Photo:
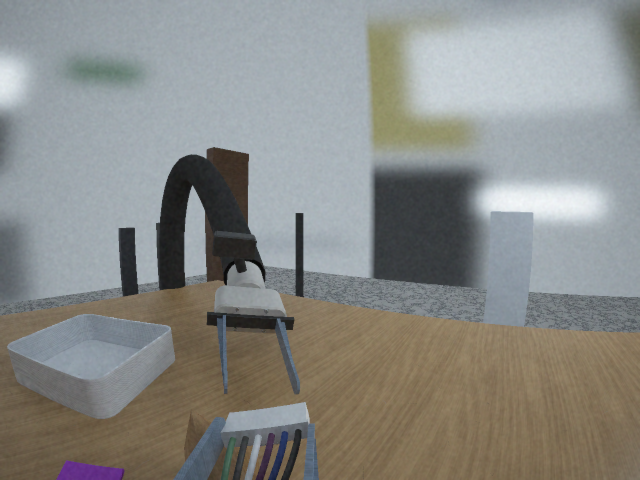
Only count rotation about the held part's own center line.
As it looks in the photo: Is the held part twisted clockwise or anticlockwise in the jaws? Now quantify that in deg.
11° anticlockwise

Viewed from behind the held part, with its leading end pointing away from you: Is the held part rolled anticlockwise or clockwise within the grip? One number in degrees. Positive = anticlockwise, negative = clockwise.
11
